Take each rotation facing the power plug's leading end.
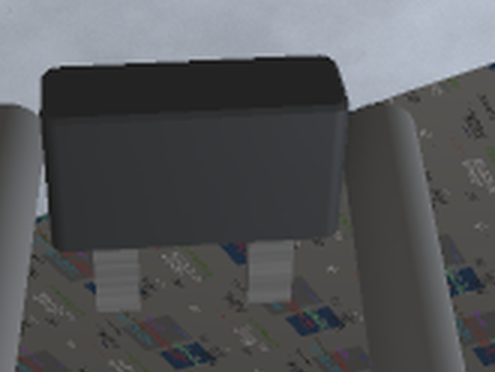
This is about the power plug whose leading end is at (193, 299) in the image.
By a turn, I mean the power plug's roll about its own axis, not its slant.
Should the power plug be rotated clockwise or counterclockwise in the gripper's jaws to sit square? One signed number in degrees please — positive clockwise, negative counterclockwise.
-5
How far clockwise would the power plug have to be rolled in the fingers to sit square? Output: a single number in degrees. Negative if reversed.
-5
